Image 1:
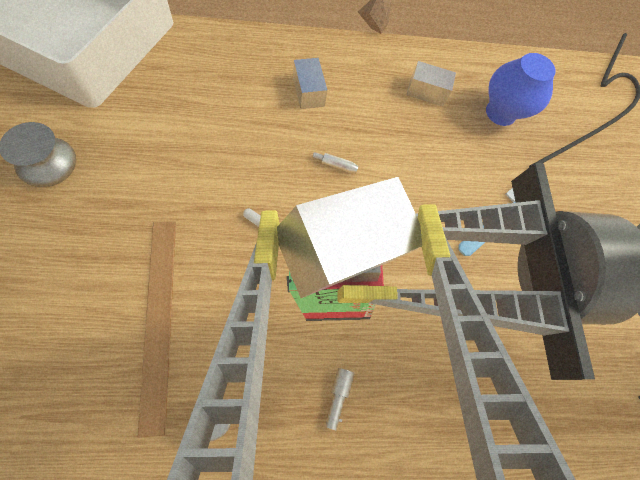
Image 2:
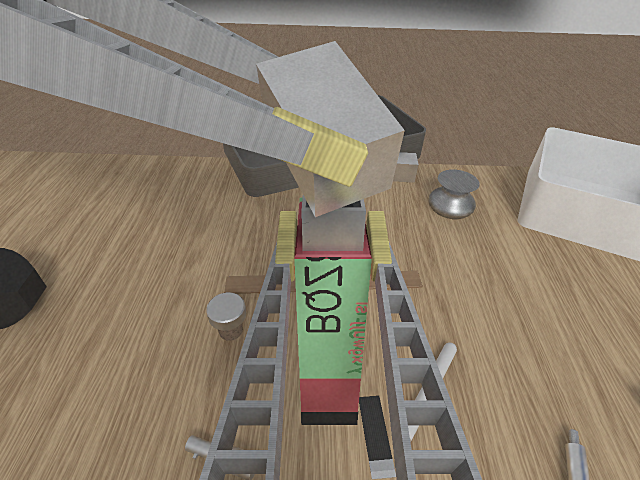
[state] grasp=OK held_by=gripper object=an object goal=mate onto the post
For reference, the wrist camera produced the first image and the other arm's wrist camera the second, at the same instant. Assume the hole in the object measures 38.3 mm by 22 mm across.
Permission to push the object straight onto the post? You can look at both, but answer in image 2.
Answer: No. Tilt the object's back end 26° farther from the camera, pivoting on its leading end. Roll it 24° clockwise, as seen from its back end. Shift the object 2.5 mm right. Then push it straight on.
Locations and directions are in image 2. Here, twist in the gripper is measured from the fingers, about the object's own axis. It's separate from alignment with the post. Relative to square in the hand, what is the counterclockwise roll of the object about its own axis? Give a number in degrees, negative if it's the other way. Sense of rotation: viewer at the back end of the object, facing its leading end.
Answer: 24
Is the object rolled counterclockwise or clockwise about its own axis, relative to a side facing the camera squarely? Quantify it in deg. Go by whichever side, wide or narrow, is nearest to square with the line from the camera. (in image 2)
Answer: counterclockwise, 25°
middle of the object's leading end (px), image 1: (334, 247)
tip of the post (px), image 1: (334, 250)
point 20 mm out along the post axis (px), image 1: (333, 233)
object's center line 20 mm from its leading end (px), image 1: (359, 230)
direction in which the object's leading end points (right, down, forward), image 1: [-0.39, 0.30, 0.87]
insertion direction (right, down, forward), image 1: [0.05, 0.33, 0.94]
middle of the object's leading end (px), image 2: (325, 156)
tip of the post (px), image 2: (332, 185)
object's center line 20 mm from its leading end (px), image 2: (325, 108)
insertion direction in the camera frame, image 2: [0.00, 0.83, 0.55]
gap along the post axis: 10.9 mm
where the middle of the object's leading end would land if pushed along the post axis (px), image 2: (325, 185)
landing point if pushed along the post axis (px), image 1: (335, 255)
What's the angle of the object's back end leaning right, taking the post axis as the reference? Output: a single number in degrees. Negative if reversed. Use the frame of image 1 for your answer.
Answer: 26
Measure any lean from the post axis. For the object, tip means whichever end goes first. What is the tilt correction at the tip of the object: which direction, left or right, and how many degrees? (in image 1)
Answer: Right, 26°
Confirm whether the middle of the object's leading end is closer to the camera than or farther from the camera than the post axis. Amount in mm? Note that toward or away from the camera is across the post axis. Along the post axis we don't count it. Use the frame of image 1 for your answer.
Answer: closer, 2.5 mm
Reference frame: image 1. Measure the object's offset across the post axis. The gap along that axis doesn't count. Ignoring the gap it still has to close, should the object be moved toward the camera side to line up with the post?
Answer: No
